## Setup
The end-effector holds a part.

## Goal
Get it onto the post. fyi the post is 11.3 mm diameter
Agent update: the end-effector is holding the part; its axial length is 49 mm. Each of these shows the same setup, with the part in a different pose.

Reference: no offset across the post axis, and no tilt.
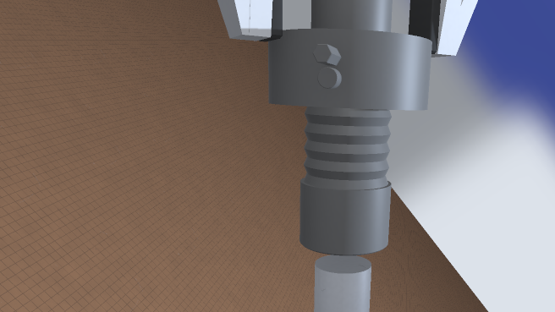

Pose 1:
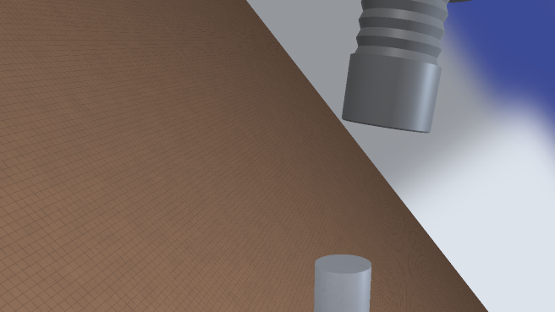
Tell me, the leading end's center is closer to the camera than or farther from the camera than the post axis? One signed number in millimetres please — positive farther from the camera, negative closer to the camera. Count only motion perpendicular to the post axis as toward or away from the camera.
+3.6
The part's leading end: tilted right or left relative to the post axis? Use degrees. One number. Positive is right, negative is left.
-6
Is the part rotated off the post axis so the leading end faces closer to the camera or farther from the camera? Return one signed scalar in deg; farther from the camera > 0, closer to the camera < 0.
-1

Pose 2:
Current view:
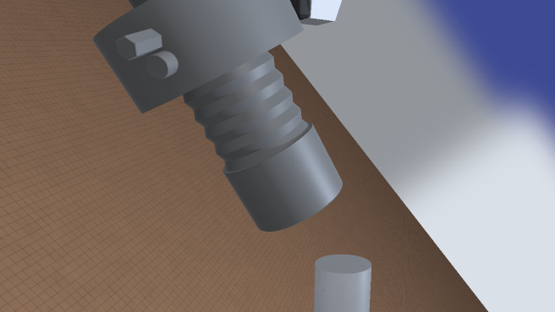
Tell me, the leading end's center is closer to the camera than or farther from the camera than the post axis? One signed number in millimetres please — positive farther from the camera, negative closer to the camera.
-4.6
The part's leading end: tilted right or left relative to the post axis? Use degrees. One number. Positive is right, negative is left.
+28
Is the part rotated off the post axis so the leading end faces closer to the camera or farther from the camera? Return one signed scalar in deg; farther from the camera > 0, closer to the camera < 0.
+10

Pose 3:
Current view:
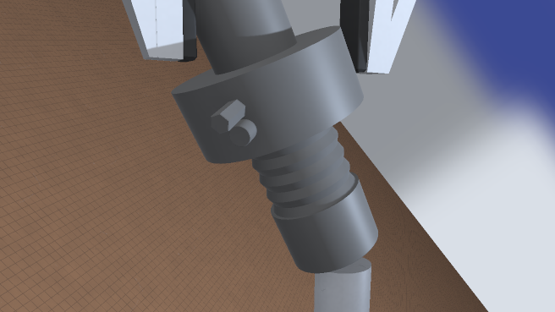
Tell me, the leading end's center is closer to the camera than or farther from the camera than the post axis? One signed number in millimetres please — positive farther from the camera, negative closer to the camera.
-0.6
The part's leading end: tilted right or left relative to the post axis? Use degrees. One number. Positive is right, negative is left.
+21
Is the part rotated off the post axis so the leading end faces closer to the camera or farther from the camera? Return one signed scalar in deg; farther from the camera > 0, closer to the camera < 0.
+13

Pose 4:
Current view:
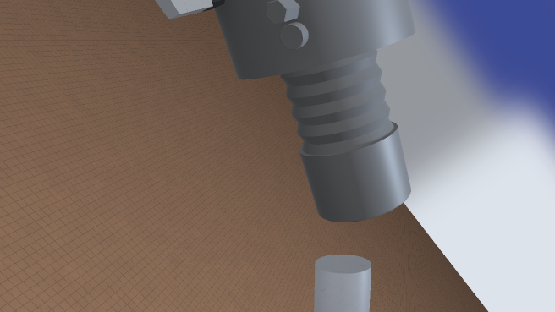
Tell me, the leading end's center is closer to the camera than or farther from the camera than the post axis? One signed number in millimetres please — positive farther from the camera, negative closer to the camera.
-5.5
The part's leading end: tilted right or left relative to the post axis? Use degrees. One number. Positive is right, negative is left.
+16
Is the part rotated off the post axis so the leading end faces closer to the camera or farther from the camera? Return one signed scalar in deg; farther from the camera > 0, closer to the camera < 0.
+11

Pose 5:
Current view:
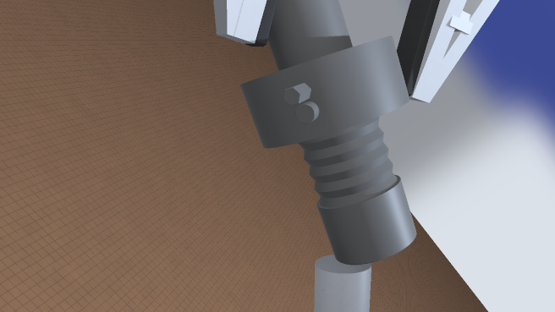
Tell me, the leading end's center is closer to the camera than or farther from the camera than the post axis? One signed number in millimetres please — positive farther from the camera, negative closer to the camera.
+3.6
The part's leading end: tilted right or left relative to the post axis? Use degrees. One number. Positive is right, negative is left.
+20
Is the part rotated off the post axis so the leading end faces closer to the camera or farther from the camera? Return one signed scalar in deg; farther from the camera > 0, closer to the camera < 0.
+5

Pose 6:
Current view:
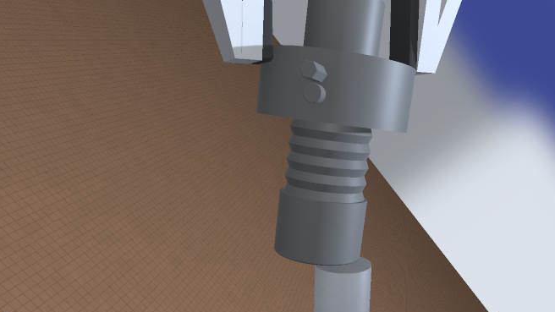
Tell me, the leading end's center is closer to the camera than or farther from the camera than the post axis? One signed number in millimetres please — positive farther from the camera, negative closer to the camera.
+2.6
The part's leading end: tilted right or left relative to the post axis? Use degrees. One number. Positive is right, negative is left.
-5
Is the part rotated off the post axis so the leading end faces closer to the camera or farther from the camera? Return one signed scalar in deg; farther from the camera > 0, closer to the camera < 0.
-3

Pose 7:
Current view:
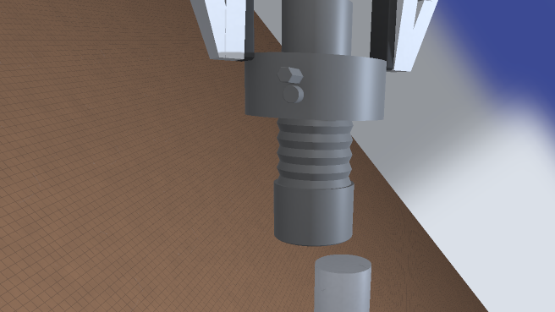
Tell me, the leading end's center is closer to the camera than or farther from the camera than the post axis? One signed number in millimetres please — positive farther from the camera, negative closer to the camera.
+13.3
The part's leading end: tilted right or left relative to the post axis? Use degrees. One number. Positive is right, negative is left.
0
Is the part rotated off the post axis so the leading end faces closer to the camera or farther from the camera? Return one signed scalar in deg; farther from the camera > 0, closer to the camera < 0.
0
